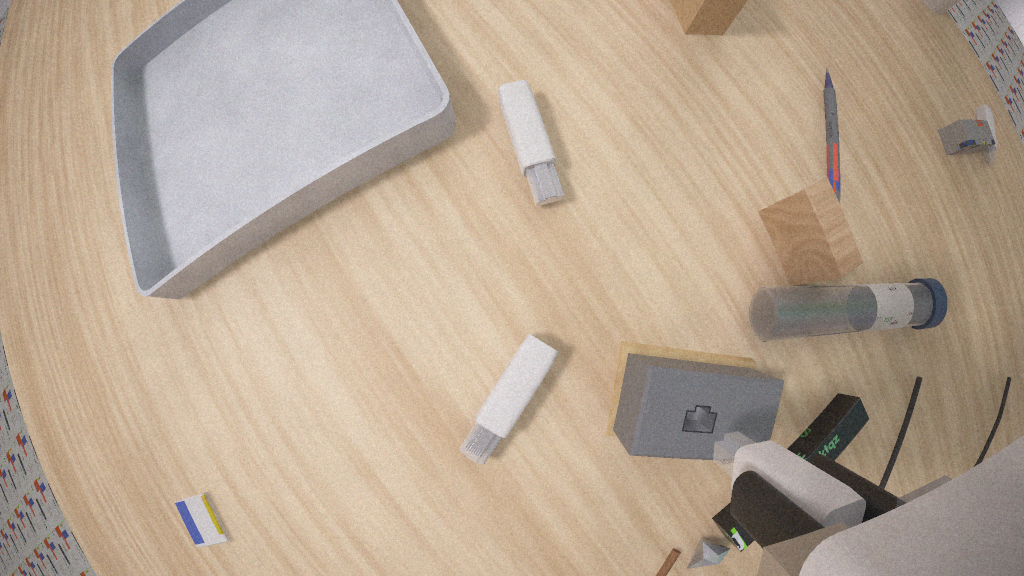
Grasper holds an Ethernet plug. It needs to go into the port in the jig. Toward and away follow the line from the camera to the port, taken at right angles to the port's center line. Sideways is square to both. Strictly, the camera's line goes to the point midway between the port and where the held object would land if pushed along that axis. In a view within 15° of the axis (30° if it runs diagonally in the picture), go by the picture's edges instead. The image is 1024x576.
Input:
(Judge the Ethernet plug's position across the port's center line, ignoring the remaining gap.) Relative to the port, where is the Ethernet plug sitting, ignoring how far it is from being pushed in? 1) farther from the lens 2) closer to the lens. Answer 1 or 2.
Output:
2
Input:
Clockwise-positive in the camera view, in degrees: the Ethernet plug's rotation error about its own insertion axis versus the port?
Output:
-11°
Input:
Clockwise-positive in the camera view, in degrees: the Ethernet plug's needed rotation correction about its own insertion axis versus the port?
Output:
11°
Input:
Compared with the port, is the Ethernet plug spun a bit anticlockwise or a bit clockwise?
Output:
anticlockwise
